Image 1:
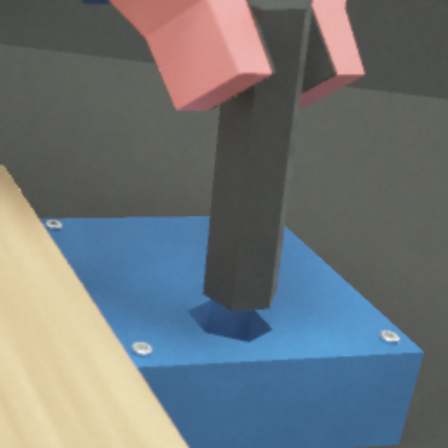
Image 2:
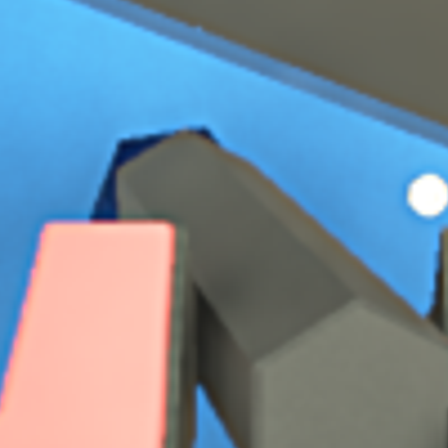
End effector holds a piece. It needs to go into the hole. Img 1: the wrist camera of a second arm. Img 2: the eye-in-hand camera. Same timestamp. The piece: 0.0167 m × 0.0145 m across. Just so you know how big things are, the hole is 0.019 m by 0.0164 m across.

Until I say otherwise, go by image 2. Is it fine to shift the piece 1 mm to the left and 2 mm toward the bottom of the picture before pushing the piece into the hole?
Not yet. Swing the piece's tail end 7° to the left, pivoting on its tip. Roll it 22° clockwise, as seen from its tail end. Then make that move, and push it straight in.
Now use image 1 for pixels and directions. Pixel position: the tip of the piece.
x=239, y=293
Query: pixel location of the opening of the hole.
x=229, y=320
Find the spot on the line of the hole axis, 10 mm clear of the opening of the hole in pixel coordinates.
x=238, y=280
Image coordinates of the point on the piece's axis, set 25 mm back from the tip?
x=250, y=190
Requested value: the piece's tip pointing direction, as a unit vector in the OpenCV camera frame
[-0.01, 0.90, 0.44]
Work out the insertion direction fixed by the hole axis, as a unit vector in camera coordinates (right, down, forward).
[-0.11, 0.93, 0.36]
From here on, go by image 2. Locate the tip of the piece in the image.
x=185, y=205
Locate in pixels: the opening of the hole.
x=174, y=206
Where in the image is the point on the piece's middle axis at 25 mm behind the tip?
x=233, y=263
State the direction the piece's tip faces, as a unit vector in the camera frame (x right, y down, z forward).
[-0.24, -0.27, 0.93]
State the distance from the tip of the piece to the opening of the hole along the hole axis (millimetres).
8 mm
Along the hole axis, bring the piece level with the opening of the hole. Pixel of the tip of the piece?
x=182, y=189
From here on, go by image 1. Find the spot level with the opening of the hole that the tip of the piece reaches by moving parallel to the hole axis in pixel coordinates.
x=233, y=325
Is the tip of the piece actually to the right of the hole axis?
yes
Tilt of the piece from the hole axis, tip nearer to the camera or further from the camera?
further
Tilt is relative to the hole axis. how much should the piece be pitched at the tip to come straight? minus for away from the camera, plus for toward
+6°
